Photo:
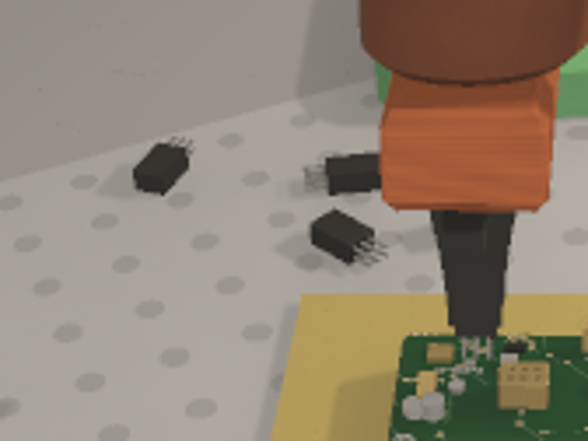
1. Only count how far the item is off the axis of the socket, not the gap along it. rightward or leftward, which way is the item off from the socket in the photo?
leftward
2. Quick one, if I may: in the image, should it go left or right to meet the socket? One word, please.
right
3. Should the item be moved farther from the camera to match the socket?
No
